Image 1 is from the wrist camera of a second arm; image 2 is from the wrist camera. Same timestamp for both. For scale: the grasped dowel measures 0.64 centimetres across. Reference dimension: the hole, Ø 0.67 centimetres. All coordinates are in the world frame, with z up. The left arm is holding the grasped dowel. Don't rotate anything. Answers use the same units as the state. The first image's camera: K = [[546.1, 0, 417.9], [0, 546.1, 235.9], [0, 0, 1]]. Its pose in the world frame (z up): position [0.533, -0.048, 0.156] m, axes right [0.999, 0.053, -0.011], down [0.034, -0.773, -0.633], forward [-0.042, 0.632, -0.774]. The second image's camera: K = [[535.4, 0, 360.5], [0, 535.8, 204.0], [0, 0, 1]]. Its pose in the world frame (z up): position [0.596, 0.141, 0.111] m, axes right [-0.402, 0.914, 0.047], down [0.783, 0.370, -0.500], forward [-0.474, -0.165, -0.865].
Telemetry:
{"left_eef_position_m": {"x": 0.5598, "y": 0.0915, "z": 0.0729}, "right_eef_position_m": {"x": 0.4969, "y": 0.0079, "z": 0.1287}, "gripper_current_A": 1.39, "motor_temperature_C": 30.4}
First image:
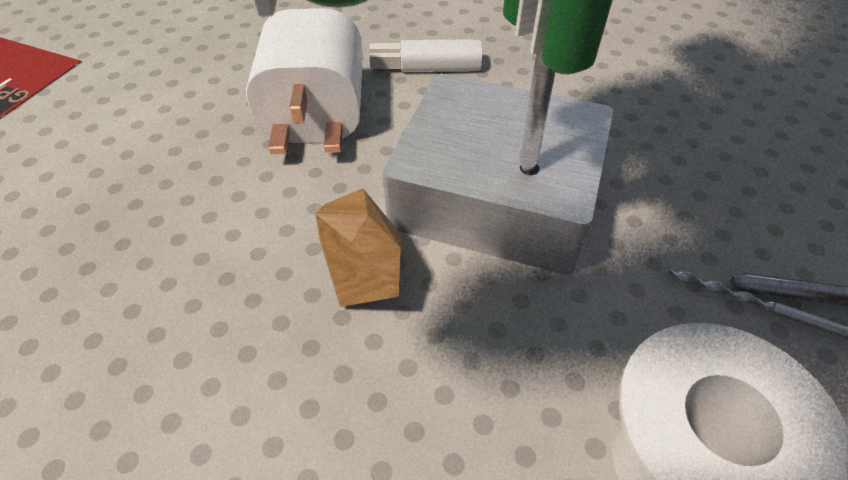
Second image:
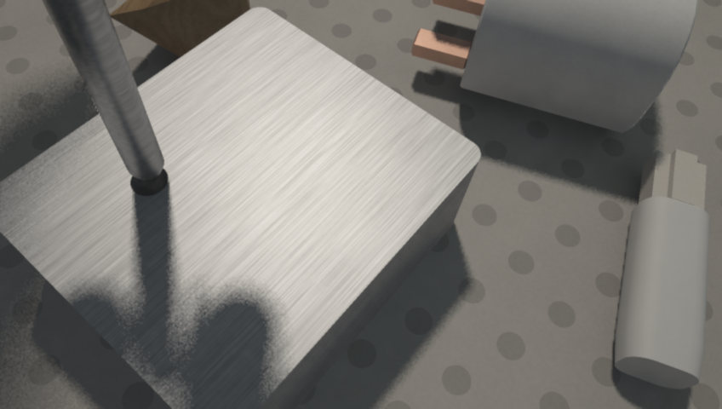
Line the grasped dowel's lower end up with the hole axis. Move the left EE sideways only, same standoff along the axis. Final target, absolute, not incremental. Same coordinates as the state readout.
{"x": 0.5608, "y": 0.0919, "z": 0.0729}
